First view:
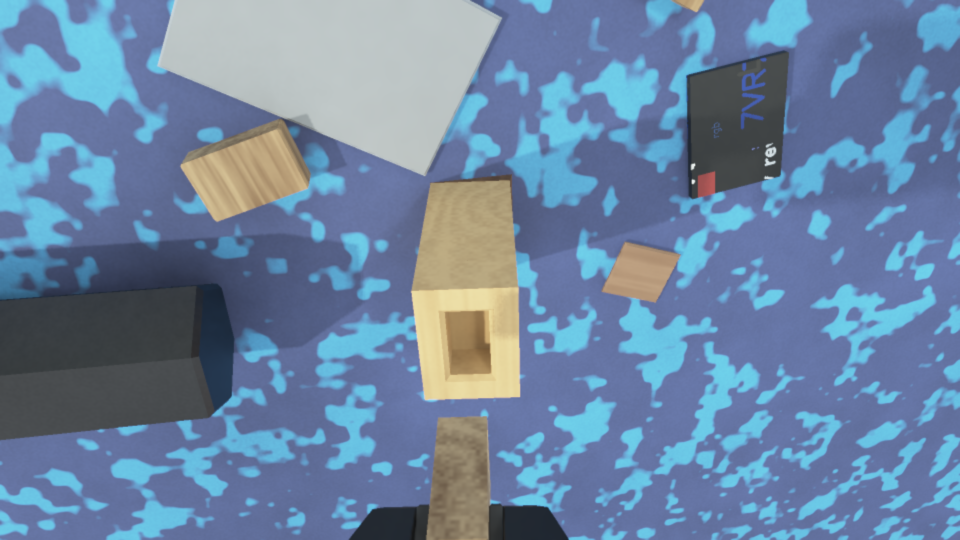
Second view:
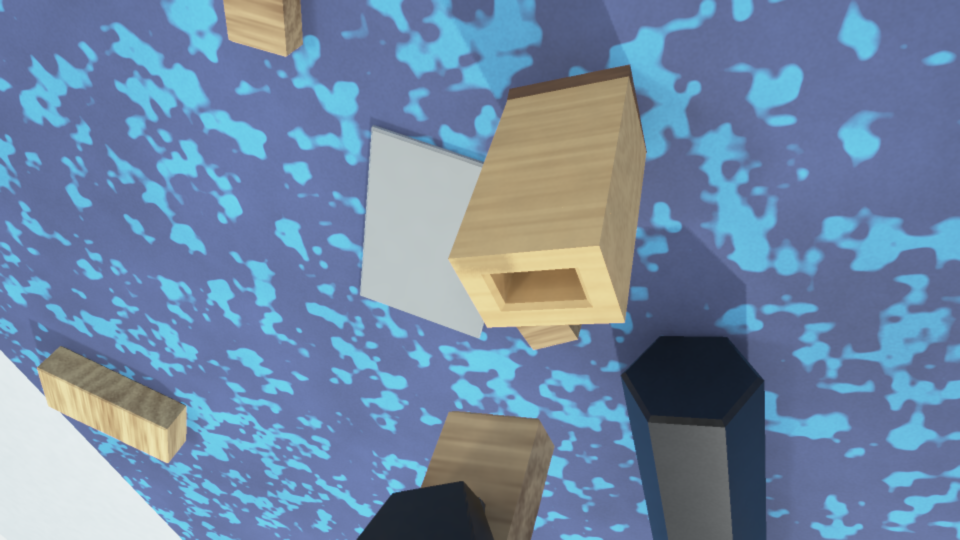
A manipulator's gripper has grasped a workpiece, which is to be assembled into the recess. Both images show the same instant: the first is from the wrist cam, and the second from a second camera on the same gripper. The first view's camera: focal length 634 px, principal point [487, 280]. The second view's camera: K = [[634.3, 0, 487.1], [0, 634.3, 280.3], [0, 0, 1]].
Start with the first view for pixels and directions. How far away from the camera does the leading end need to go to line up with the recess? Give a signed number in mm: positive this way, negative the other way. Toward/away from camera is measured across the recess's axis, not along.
+0.3

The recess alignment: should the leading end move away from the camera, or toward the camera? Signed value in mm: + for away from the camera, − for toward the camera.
+0.3

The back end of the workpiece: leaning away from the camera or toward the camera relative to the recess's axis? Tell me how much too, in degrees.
Toward, 4°

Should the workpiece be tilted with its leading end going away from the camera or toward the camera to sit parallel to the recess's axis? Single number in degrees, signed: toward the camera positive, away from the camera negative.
+4
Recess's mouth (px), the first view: [468, 347]
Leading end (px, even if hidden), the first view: [465, 450]
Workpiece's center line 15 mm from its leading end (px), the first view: [462, 532]
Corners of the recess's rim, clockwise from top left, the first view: [444, 314], [488, 313], [491, 377], [450, 378]
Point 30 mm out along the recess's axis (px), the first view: [464, 475]
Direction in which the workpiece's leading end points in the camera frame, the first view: [0.00, -0.48, 0.87]
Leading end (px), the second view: [502, 425]
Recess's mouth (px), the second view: [537, 291]
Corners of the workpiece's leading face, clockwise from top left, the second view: [454, 410], [538, 418], [550, 440], [470, 431]
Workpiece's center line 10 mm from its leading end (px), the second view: [481, 491]
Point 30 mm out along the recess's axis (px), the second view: [497, 454]
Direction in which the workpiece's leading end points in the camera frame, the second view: [0.29, -0.75, 0.59]
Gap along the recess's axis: 25.5 mm
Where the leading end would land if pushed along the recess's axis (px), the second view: [535, 291]
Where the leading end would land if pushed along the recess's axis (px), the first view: [468, 345]

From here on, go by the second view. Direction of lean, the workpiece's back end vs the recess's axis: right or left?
Left

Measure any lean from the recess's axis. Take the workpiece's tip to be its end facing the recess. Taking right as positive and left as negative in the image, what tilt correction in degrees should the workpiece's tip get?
-3°
